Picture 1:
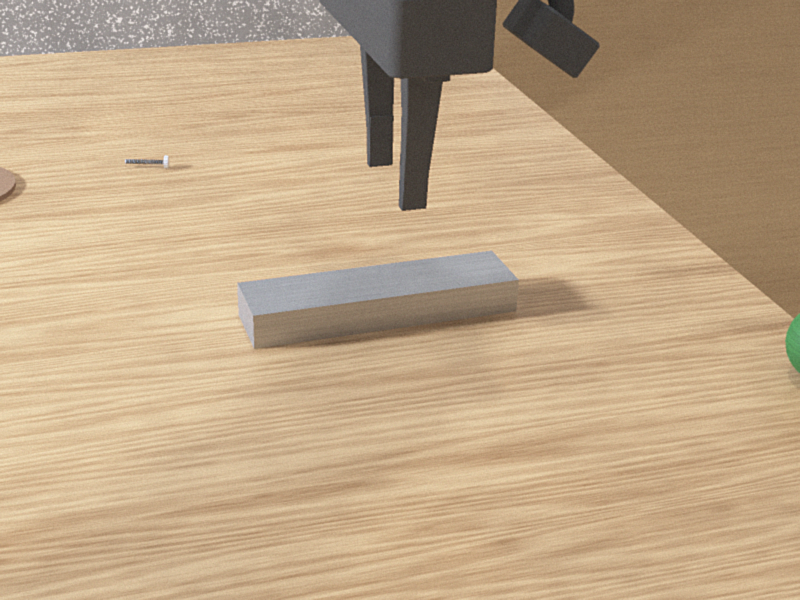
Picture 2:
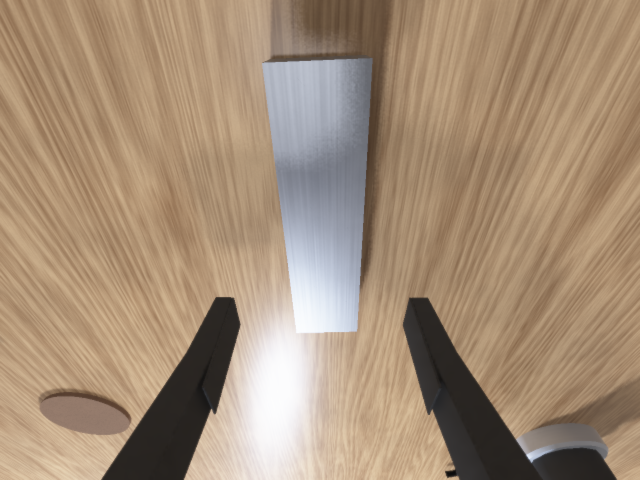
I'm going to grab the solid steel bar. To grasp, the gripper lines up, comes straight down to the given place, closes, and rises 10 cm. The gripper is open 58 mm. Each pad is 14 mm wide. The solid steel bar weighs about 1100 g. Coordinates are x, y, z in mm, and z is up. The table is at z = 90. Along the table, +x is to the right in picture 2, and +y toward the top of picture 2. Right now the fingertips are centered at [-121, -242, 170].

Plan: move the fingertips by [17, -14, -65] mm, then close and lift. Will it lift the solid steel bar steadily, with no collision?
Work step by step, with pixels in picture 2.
Open fingertips: [300, 238] and [405, 238]
Their height above the table: 15 mm
Way in: a finger hits the solid steel bar at [300, 254].
Answer: No

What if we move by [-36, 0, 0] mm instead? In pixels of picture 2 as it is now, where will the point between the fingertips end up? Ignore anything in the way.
[217, 311]

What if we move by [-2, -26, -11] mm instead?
[315, 332]
